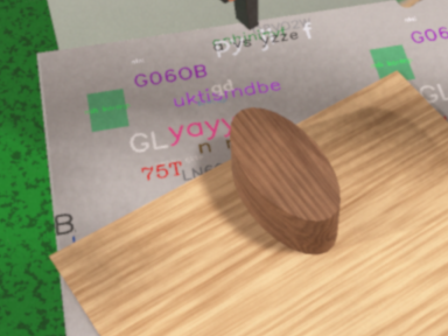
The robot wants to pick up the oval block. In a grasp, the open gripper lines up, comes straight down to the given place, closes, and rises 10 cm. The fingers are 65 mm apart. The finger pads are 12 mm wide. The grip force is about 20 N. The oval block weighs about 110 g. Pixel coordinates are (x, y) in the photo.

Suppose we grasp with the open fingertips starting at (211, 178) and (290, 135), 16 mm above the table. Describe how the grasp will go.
It's held firmly, and lifts cleanly.
